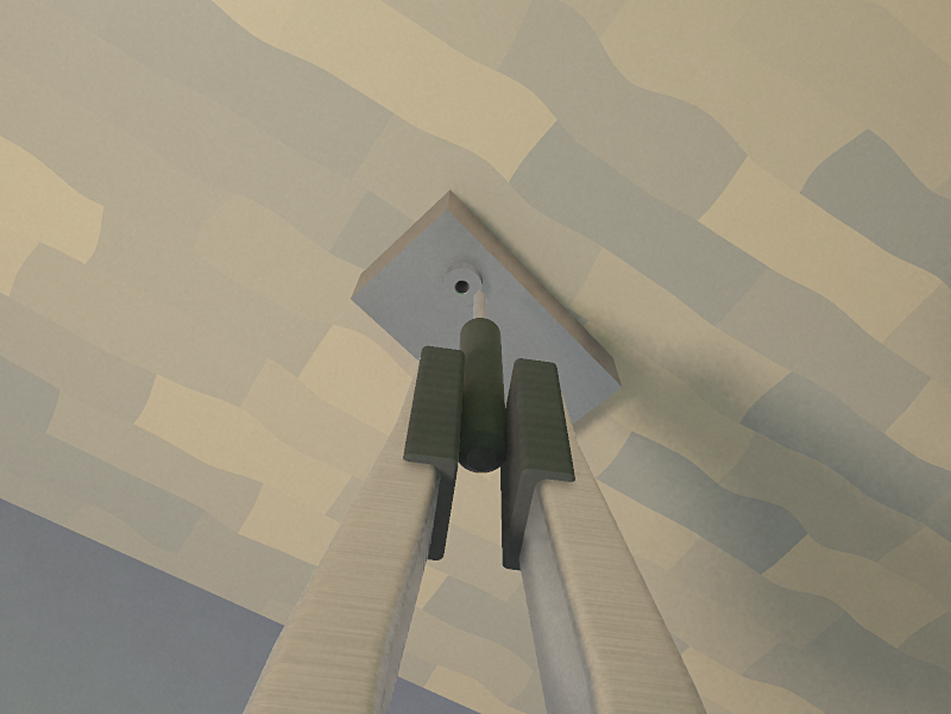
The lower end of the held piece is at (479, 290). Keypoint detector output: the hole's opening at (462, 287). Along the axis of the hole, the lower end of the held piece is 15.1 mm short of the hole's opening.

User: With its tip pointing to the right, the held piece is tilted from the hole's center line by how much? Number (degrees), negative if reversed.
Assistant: -1

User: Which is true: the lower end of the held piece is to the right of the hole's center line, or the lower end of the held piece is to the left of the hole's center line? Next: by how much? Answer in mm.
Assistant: 4.8 mm right

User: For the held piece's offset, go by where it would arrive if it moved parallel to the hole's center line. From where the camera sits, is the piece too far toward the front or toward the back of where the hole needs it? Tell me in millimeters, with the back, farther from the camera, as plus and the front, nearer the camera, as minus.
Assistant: -5.7 mm

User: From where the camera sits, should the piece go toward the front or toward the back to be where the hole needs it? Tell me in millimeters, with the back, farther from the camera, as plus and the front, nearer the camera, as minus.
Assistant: +5.7 mm

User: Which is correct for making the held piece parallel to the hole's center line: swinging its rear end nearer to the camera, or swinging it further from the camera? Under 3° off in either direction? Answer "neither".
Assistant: neither

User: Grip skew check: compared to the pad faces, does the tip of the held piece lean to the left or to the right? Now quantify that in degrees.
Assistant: 1° left

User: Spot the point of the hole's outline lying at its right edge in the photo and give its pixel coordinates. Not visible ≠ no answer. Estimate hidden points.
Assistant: (468, 287)

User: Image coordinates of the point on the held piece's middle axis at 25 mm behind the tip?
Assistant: (480, 335)

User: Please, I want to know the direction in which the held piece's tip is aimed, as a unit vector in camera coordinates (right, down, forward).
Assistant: [0.00, -0.48, 0.88]

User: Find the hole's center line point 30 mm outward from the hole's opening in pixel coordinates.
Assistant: (458, 335)

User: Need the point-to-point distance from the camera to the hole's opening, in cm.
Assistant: 21.2 cm

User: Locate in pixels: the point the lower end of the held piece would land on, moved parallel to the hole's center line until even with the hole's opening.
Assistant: (480, 268)

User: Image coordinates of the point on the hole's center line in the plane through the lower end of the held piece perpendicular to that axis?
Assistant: (460, 309)
